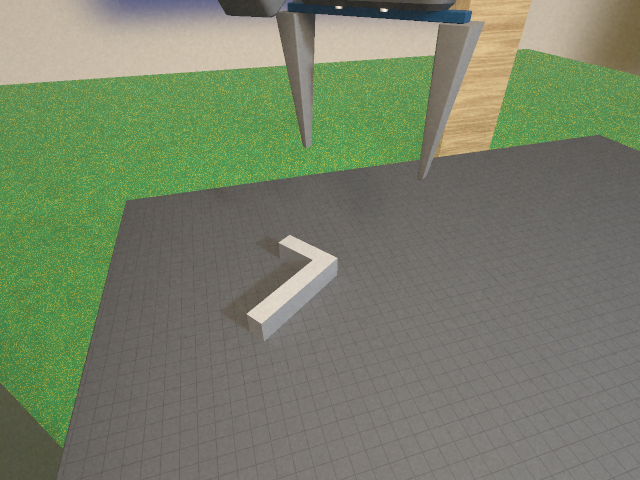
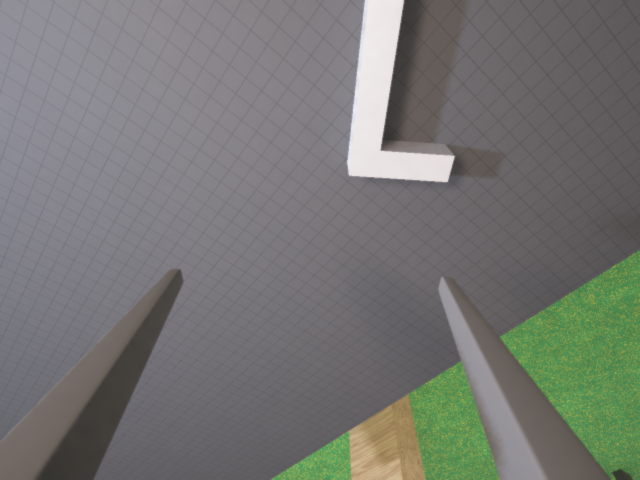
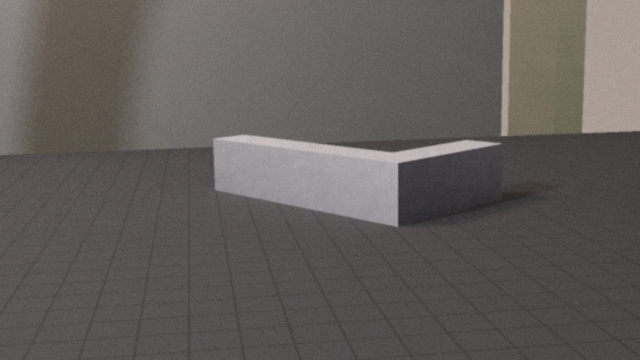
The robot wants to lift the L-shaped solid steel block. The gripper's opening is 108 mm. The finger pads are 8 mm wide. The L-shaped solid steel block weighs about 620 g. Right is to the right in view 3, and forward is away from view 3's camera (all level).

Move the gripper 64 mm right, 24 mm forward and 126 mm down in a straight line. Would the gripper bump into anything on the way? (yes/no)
no
